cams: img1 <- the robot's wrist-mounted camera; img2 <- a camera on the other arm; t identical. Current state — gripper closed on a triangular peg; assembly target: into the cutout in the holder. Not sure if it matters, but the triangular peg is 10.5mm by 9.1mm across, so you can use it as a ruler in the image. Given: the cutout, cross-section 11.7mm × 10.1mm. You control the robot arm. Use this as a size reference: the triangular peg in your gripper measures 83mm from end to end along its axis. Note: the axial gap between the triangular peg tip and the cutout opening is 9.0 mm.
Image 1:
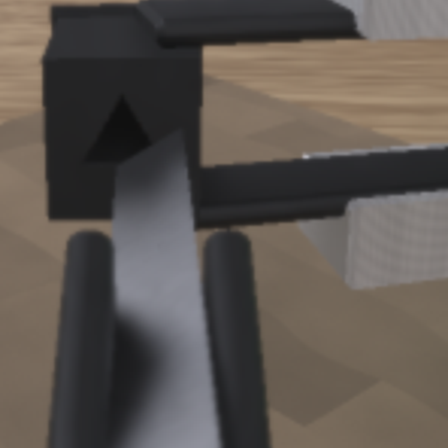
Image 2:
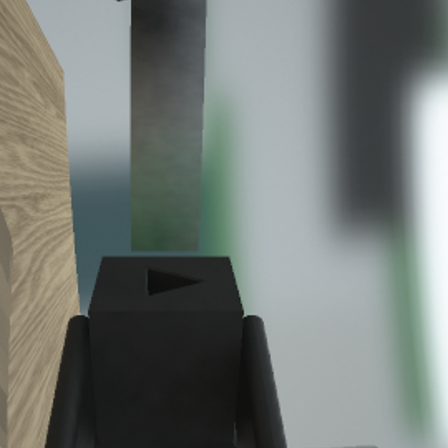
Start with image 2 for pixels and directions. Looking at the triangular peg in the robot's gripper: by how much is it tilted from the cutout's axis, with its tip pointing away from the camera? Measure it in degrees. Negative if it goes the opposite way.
0.5
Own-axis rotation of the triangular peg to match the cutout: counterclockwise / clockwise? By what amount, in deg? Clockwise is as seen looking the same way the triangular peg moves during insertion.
28.5° counterclockwise
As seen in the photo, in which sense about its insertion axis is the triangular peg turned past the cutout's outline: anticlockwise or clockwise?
clockwise
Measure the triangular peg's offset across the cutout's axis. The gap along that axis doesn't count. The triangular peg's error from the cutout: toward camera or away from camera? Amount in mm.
Toward camera, 5.4 mm.
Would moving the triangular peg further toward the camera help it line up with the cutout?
No
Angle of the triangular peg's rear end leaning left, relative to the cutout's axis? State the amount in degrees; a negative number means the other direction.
-0.9
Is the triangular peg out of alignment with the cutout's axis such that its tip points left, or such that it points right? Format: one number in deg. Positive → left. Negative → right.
0.9
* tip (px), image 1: (160, 164)
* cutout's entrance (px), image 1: (122, 141)
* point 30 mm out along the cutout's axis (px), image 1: (115, 225)
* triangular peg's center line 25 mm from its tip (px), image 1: (164, 238)
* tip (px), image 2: (164, 244)
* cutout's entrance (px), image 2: (165, 280)
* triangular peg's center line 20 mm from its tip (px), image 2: (166, 120)
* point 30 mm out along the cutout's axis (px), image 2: (165, 109)
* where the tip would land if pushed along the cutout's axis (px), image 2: (164, 294)
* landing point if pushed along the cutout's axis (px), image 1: (160, 143)
